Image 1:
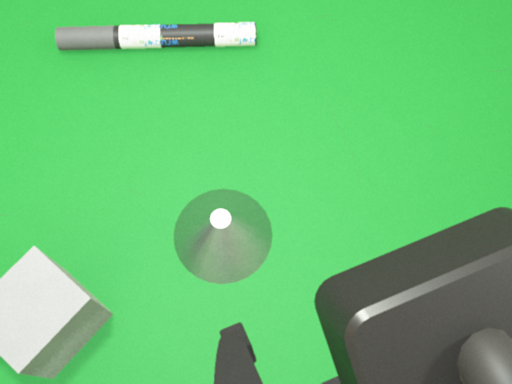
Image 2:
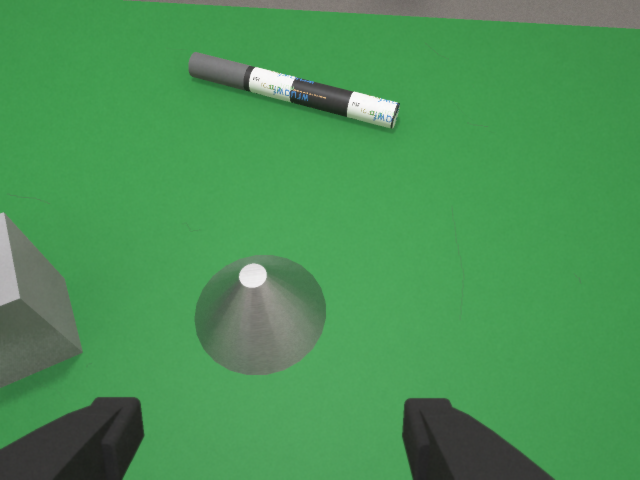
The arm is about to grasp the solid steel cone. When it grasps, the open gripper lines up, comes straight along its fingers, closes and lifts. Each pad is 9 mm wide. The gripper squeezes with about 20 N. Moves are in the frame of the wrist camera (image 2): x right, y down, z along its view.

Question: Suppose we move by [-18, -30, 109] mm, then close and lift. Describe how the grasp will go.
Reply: It slips out of the fingers as they lift.
